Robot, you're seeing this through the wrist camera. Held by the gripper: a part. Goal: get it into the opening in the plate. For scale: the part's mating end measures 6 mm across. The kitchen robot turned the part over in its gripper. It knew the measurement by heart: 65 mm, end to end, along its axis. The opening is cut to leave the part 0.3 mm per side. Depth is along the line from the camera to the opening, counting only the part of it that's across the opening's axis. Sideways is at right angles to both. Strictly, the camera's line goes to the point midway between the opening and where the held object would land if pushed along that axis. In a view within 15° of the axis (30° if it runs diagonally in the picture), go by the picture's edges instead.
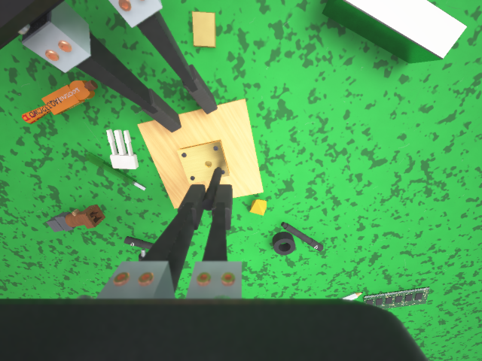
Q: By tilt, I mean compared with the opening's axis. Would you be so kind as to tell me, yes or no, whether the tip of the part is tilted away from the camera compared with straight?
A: Yes
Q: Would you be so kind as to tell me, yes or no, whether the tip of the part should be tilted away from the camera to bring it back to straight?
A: No
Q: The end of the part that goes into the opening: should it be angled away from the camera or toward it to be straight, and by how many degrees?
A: Toward the camera, 2°
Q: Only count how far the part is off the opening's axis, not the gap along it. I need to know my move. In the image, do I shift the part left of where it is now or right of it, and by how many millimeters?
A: Left of it, 11 mm
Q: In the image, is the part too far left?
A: No
